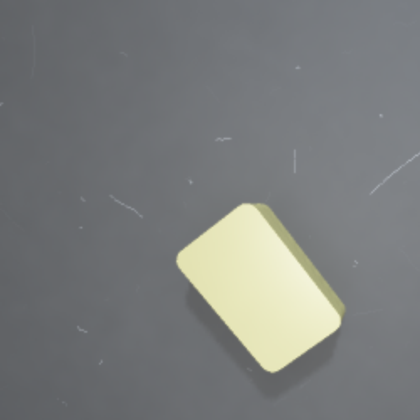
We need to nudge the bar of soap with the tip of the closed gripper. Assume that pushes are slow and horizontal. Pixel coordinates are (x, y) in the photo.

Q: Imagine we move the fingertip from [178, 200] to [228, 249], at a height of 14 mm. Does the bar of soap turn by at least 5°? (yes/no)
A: no
